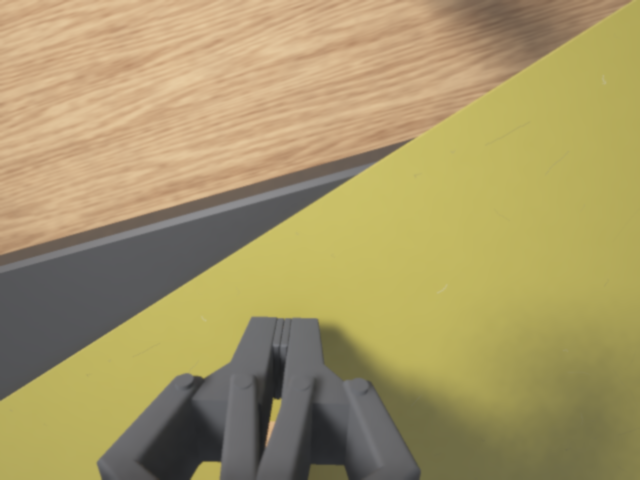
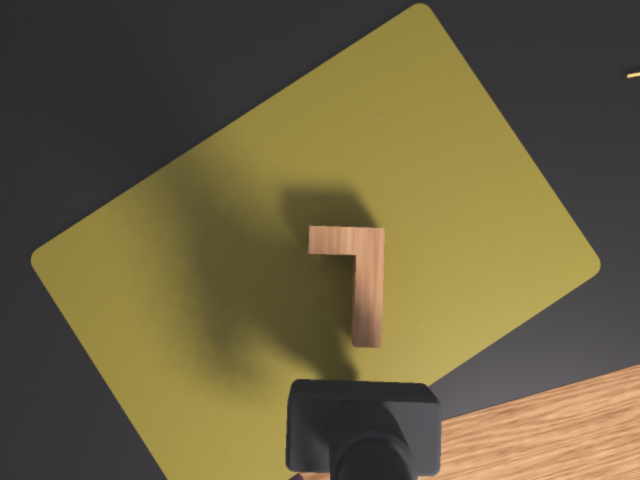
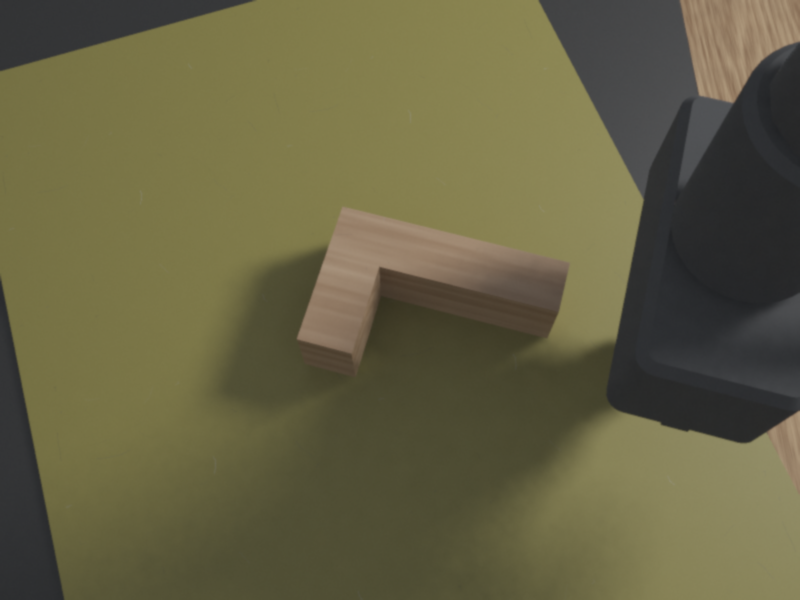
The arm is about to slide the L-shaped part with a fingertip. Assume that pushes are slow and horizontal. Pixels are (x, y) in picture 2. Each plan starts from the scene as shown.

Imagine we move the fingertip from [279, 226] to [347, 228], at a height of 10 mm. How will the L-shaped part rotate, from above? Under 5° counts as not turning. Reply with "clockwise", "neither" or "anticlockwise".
clockwise

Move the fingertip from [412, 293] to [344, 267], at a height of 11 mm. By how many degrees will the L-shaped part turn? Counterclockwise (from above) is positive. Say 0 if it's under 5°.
0

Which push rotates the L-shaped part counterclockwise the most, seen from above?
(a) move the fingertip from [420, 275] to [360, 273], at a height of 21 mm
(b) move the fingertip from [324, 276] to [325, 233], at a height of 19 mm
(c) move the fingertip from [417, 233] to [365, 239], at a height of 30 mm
(c)

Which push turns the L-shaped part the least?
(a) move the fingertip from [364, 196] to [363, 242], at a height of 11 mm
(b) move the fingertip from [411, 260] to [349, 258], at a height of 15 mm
(a)

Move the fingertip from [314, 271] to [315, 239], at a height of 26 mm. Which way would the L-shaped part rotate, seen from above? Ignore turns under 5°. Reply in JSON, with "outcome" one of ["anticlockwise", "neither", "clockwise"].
{"outcome": "clockwise"}

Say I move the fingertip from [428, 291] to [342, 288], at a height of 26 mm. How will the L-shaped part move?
It slides, and turns clockwise by about 20° (seen from above).
